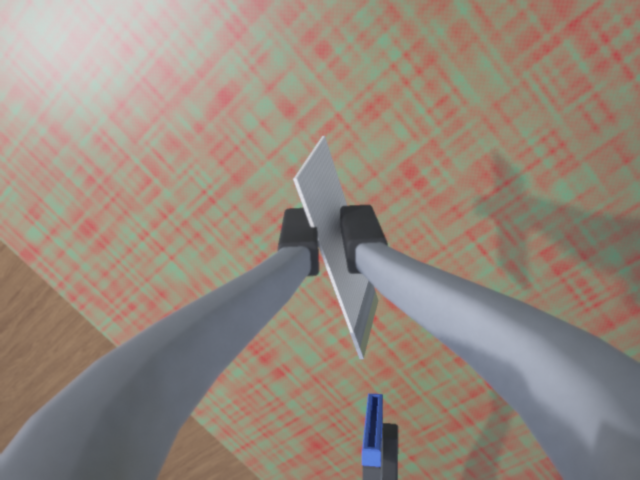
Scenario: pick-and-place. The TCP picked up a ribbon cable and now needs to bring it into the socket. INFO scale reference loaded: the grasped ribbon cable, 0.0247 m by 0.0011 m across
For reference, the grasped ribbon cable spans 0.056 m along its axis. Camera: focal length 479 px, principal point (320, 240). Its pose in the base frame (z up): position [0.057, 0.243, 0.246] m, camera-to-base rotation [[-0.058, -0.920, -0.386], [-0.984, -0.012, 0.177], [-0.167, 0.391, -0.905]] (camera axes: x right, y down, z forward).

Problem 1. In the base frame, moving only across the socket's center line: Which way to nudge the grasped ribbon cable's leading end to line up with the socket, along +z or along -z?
+z
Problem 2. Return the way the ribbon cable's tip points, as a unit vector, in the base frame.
[-0.96, -0.22, -0.16]
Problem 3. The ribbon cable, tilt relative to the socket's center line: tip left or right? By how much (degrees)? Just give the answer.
right, 14 deg
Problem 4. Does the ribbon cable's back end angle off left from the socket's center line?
yes
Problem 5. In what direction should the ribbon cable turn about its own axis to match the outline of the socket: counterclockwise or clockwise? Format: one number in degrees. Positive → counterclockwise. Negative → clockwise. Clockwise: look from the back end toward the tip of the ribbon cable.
10
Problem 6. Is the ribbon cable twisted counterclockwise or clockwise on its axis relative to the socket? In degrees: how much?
clockwise, 10 deg
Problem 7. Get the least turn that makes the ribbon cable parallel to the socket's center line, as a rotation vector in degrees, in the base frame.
[-2, 18, -13]
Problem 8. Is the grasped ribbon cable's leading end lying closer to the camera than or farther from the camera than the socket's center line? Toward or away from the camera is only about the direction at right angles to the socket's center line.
farther
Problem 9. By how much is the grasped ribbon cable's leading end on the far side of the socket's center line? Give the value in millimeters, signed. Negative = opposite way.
4.0
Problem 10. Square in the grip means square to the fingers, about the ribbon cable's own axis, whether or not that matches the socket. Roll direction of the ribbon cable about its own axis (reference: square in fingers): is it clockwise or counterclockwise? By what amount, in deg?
clockwise, 17 deg
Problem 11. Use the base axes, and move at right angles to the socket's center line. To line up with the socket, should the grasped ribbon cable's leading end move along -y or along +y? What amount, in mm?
-y, 1.2 mm
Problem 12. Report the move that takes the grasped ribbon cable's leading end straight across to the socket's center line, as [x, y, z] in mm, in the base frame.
[0.6, -1.2, 3.9]
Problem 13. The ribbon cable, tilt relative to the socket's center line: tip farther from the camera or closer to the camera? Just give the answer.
farther
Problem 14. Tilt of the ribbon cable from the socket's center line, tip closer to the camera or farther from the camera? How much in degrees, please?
farther, 18 deg
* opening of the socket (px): (373, 418)
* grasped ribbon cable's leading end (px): (369, 327)
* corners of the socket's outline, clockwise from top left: (372, 395), (378, 395), (374, 446), (367, 446)
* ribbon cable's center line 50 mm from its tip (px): (318, 178)
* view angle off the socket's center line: 56 deg
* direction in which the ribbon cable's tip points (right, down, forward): [0.30, 0.82, 0.48]
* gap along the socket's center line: 27.8 mm
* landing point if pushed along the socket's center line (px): (370, 411)
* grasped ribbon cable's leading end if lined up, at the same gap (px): (373, 333)
